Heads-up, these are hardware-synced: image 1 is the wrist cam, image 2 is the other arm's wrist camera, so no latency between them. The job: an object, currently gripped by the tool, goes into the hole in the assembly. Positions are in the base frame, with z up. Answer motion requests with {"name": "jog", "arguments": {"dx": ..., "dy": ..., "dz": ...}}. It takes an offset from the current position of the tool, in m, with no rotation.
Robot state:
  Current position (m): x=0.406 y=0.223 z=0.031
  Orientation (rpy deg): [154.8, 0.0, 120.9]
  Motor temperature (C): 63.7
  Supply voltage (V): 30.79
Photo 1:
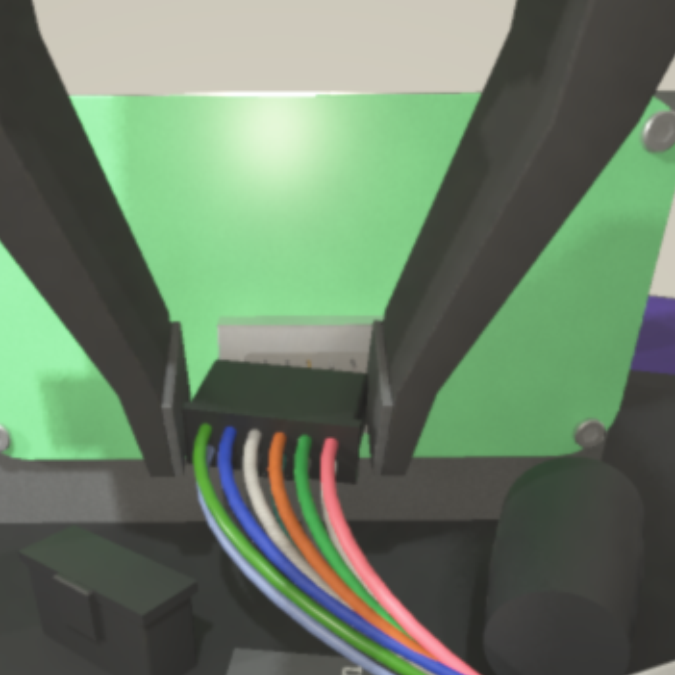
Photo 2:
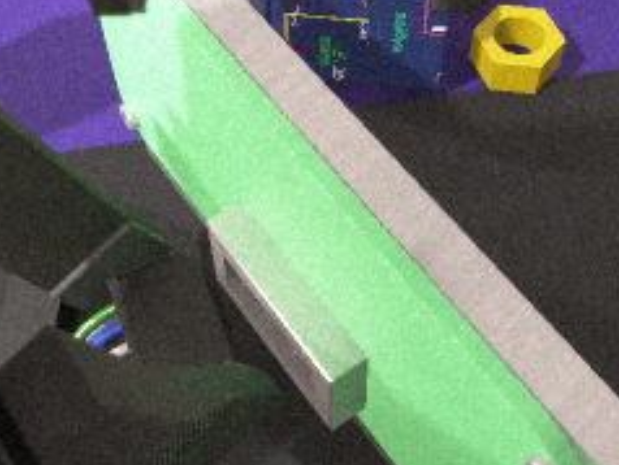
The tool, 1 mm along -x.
{"name": "jog", "arguments": {"dx": -0.001, "dy": 0.000, "dz": 0.000}}
